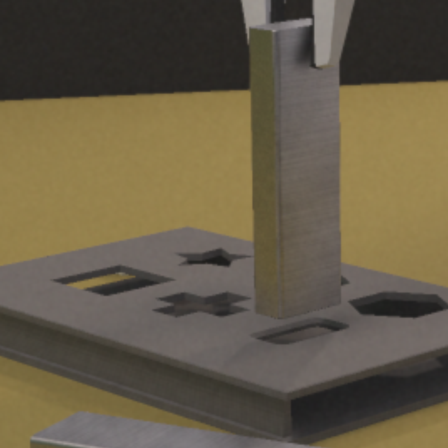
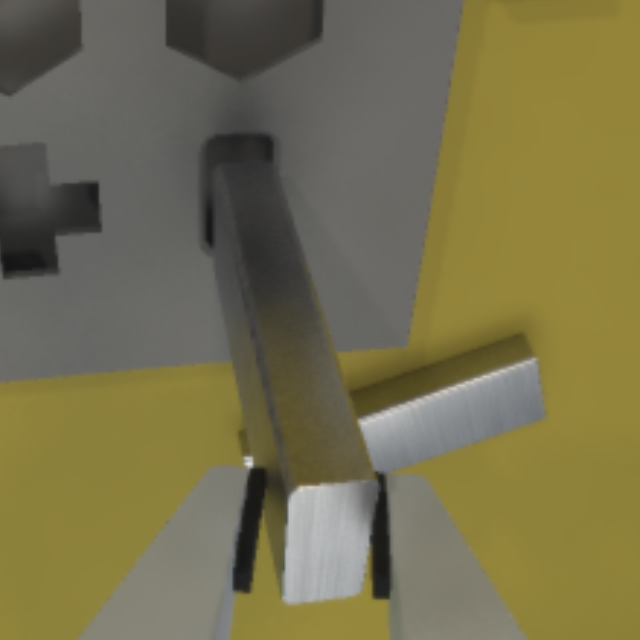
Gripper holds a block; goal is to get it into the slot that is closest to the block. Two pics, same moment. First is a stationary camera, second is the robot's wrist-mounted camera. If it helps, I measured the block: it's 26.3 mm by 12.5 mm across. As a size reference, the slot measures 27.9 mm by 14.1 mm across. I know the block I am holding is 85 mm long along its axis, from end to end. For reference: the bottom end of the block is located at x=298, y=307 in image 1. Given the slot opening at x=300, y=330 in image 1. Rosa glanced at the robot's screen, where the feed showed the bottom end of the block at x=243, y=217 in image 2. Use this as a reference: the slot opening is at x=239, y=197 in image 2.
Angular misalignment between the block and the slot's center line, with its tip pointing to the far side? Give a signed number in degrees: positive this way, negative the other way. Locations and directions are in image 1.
0
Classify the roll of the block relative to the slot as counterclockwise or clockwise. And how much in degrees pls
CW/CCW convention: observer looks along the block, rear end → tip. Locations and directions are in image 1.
0°
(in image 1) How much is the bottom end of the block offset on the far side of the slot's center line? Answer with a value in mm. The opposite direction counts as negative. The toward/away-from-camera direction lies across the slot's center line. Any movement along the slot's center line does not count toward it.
-0.4
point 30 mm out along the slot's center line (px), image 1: x=299, y=234
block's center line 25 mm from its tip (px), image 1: x=297, y=226
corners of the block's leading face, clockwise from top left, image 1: x=252, y=312, x=315, y=296, x=343, y=303, x=280, y=319
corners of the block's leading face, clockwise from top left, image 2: x=213, y=163, x=276, y=160, x=271, y=268, x=213, y=272
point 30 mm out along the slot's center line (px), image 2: x=260, y=280
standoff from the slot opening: 7.3 mm
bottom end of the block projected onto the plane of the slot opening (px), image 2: x=239, y=199
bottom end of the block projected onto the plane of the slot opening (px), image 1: x=298, y=331
